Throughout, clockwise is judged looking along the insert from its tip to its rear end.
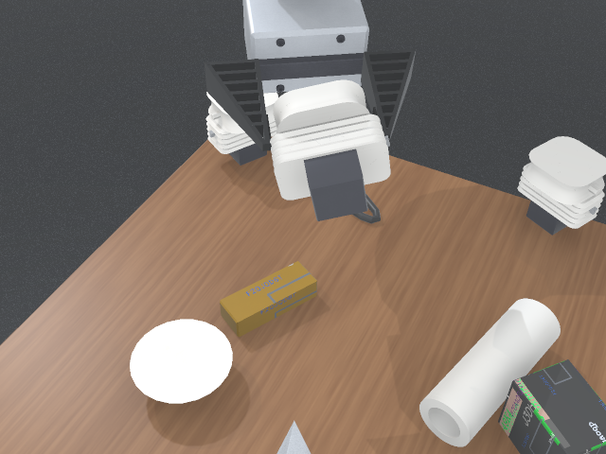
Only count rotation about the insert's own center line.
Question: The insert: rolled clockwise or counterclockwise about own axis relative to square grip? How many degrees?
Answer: 11 degrees counterclockwise
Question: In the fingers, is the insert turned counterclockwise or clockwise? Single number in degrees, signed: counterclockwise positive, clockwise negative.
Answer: 11
